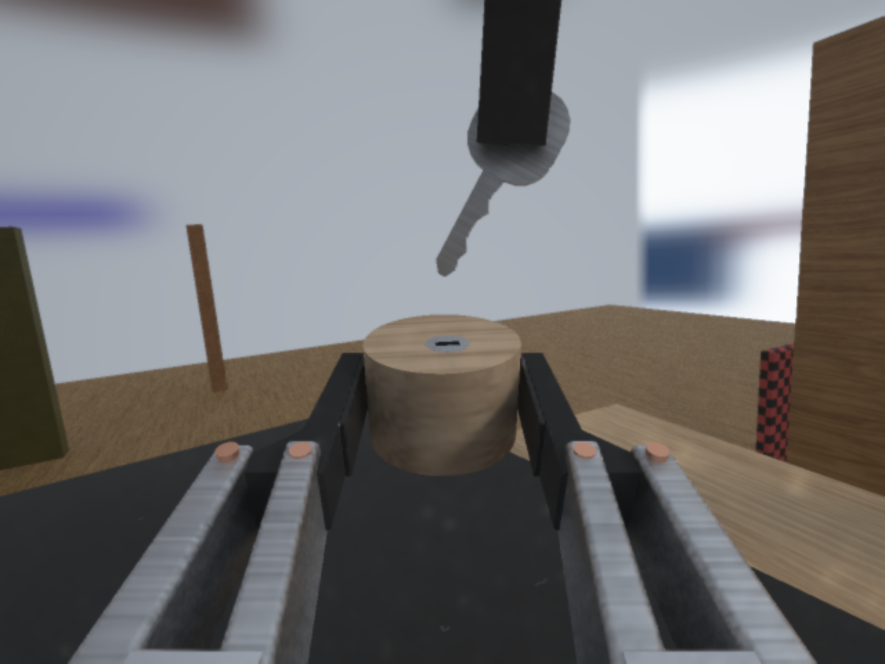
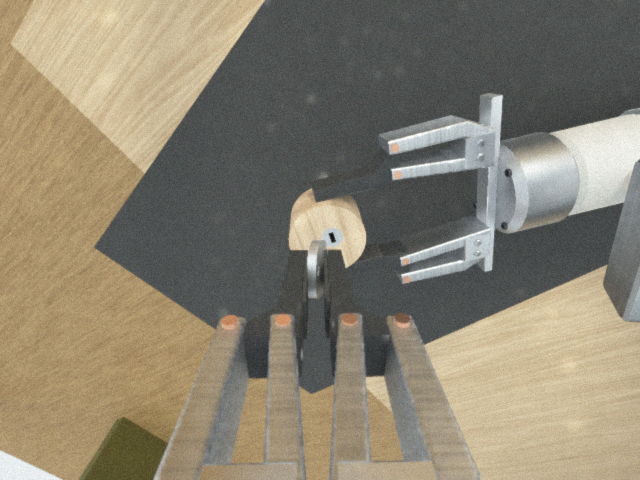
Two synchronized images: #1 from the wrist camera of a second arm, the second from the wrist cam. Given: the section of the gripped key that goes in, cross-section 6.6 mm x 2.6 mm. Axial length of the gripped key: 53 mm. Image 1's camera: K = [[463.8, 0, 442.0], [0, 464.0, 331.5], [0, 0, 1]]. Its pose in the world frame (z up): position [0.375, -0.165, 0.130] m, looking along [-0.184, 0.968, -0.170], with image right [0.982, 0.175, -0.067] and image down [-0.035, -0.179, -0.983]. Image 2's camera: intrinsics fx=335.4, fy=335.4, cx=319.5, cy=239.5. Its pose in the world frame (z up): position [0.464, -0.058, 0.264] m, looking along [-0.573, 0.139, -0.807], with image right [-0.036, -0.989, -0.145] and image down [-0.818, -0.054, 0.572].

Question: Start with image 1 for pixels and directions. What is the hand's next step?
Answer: Tilt the gripped key's rear end 29 degrees left and 8 degrees to the near side, pivoting on its leading end. Roll it 18 degrees counterclockwise, as seen from its rear end. Move the gripped key 1.4 mm right and 1.3 mm to the near side. Then guide it straight in.
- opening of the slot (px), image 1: (447, 343)
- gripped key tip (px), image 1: (442, 275)
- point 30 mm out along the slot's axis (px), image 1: (446, 237)
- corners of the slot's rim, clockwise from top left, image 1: (434, 342), (459, 341), (460, 344), (435, 346)
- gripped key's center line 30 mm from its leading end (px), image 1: (496, 173)
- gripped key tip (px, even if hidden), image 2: (332, 258)
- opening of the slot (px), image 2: (332, 237)
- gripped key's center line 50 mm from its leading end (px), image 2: (312, 271)
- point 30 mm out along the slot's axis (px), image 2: (336, 266)
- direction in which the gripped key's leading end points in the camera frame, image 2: [0.19, -0.05, 0.98]
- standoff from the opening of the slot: 19.7 mm
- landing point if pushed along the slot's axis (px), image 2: (330, 240)
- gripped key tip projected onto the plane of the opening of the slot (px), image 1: (442, 342)
